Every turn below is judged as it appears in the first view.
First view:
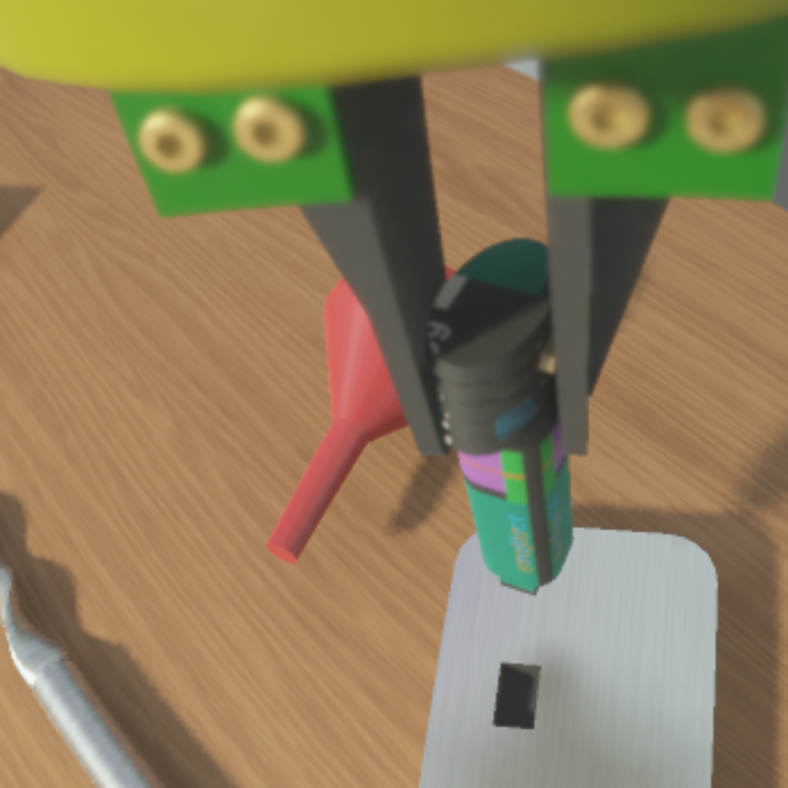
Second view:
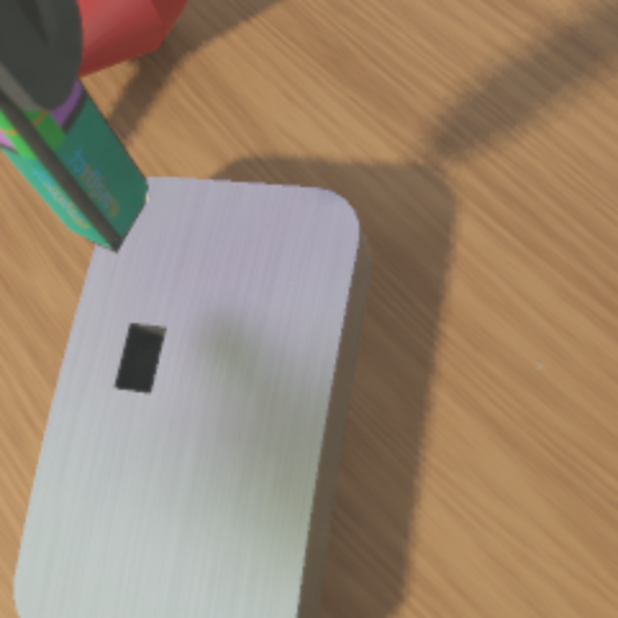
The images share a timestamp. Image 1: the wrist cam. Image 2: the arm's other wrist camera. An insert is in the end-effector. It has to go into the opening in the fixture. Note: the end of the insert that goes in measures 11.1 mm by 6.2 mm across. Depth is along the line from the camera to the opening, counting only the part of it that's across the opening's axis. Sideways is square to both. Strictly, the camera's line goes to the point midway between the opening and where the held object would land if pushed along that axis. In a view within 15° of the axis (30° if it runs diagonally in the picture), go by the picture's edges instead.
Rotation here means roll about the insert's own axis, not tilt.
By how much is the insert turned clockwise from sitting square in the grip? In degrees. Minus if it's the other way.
+19

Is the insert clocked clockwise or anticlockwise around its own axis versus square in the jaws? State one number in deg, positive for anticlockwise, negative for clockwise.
-19
